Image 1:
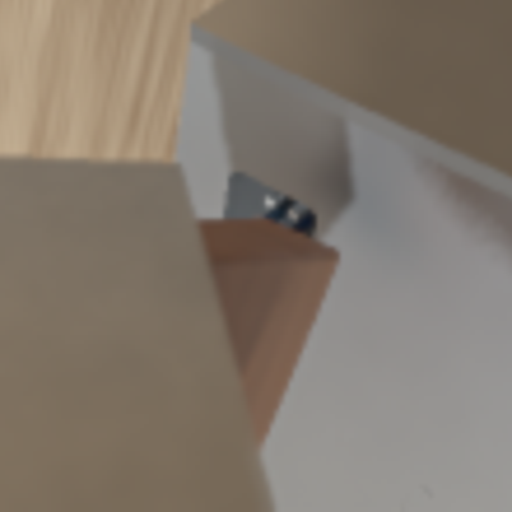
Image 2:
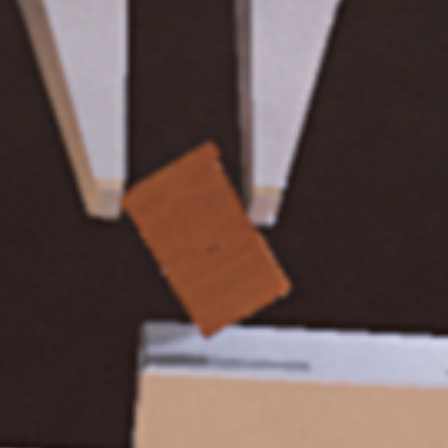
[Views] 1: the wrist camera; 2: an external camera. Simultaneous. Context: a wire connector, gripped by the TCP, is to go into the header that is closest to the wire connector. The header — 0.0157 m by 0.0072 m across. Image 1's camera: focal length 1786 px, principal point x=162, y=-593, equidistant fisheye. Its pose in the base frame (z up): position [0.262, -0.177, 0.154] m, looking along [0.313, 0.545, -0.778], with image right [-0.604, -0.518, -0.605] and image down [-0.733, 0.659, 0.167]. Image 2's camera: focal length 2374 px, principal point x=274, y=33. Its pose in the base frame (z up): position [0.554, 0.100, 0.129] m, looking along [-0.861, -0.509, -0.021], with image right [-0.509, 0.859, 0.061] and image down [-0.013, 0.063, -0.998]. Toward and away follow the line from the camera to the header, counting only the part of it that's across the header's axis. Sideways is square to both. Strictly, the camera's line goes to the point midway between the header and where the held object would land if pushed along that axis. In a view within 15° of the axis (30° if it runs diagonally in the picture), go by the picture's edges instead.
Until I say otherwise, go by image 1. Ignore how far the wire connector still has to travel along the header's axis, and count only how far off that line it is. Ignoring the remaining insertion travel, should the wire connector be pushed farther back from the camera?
Yes.
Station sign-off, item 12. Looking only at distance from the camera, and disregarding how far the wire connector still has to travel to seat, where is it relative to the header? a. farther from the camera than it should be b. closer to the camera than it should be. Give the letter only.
b
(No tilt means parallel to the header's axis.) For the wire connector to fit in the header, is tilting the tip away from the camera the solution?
No
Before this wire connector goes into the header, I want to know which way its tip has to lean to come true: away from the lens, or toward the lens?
Toward the lens
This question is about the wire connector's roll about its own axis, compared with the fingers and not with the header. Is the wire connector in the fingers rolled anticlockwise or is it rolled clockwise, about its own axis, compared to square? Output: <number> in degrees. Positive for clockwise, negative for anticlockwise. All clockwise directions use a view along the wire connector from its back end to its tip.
1
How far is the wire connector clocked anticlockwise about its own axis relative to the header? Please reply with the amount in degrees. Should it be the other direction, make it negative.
4
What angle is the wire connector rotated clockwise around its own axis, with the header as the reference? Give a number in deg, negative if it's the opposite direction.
-4
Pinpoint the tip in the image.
x=260, y=335
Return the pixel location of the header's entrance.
x=260, y=271
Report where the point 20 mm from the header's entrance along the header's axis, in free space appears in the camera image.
x=75, y=428
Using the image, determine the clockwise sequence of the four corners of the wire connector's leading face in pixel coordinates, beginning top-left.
x=259, y=214, x=344, y=251, x=260, y=455, x=178, y=413
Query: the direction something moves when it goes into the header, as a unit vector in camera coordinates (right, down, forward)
[0.61, -0.17, 0.78]
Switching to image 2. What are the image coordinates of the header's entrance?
x=257, y=363
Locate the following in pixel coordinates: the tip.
x=246, y=312
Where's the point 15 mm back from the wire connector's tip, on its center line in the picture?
x=196, y=227
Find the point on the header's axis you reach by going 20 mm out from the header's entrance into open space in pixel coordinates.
x=265, y=230
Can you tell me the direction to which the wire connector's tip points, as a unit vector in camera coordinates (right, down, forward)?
[0.50, 0.87, 0.07]
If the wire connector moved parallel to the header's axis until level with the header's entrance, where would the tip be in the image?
x=243, y=358
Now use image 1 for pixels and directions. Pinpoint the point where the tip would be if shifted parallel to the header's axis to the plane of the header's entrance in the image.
x=318, y=281
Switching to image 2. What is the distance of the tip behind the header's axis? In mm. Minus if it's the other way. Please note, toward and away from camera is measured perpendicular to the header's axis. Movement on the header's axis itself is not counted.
4.5
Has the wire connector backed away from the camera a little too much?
Yes
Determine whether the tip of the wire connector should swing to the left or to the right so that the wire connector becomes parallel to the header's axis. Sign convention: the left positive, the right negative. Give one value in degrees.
33
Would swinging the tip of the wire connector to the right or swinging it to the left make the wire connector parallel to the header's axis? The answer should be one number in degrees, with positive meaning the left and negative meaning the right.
33
